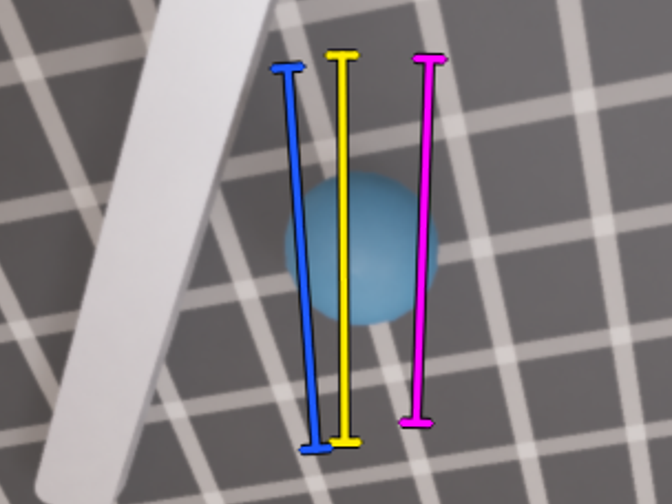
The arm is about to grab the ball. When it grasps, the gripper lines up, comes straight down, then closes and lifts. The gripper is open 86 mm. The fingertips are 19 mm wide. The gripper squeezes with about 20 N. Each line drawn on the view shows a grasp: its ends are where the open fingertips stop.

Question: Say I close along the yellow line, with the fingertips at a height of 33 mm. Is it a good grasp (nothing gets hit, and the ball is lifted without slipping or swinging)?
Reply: No.
